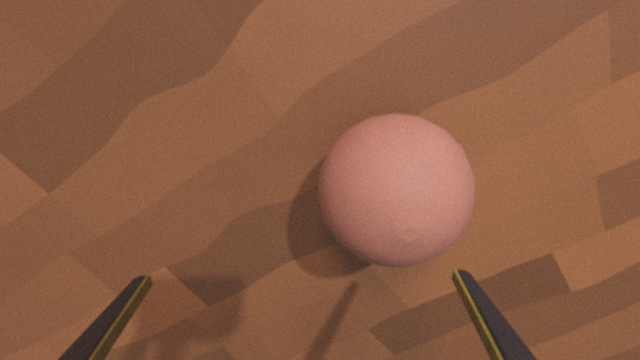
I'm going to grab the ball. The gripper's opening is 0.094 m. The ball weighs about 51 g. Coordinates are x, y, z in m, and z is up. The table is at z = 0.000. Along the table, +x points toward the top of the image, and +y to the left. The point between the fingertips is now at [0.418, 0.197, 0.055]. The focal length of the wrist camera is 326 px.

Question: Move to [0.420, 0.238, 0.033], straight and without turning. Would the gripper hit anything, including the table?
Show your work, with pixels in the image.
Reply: Path of the gripper's tip: [300, 276] to [193, 229]
Height above the table: 0.055 m to 0.033 m
After 0.010 m, a finger hits the ball at [420, 258].
Answer: Yes
